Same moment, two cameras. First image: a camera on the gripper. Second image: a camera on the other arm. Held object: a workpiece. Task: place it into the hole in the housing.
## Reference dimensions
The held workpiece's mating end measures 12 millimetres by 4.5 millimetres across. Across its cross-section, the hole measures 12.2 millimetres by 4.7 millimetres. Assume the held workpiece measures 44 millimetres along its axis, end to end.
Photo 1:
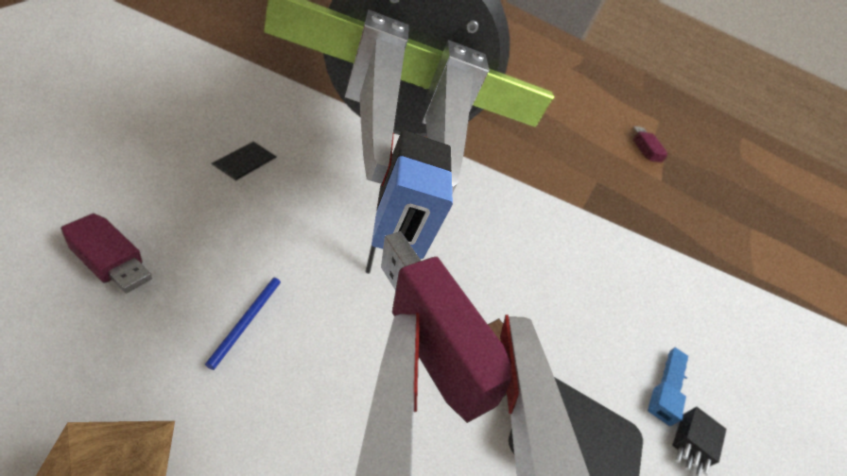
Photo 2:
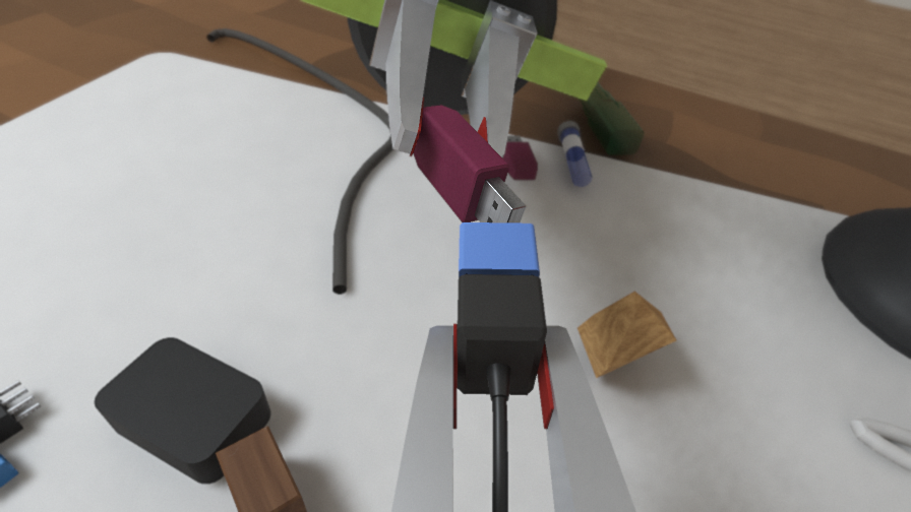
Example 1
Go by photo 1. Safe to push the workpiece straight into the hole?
Not yet. Tilt the workpiece's rear end 31.7° left and 4.3° toward the camera, pivoting on its tip. Twist it 12.3° clockwise, as seen from its rear end. Shift the workpiece 5 mm right and 1 mm away from the camera. Then guide it straight in.

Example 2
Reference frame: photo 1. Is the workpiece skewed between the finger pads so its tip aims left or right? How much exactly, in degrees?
Left, 30.8°

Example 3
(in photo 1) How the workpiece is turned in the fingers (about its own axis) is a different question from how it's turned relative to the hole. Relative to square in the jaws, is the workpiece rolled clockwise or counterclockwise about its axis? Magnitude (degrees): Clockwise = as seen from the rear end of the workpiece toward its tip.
Clockwise, 9.1°

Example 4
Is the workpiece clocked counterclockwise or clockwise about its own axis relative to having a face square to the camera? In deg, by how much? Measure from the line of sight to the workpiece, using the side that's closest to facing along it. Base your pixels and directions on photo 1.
Clockwise, 26.6°

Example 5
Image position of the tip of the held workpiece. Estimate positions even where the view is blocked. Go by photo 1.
(390, 249)

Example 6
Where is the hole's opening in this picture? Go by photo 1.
(410, 224)

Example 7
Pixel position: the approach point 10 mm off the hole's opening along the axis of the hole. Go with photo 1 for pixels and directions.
(408, 251)

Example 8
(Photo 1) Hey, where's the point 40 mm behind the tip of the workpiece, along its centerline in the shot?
(479, 384)

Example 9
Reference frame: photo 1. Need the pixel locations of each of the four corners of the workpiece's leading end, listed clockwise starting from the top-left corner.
(384, 235), (400, 230), (395, 262), (380, 267)

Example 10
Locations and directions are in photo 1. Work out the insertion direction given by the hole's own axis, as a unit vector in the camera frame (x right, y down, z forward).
[0.02, -0.69, 0.72]

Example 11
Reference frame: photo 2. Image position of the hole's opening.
(494, 260)

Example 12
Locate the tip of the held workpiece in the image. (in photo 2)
(512, 226)

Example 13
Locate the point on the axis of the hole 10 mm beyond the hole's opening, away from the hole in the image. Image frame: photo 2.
(492, 229)

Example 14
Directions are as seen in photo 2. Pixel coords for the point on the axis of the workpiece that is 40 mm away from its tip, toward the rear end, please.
(433, 135)

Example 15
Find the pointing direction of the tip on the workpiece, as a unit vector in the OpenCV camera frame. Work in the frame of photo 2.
[0.50, 0.68, -0.53]

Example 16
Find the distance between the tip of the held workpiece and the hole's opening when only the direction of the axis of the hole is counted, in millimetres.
11 mm

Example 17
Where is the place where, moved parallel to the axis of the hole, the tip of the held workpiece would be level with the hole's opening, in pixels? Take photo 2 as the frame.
(515, 260)

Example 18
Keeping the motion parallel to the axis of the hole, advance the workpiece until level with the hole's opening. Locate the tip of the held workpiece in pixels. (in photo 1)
(393, 219)

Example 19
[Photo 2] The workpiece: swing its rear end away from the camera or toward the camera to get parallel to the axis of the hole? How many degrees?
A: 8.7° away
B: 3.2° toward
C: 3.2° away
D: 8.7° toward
A

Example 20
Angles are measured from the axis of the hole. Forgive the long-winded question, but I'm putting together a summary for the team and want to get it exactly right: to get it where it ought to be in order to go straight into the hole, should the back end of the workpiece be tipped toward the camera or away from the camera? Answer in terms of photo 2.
Away
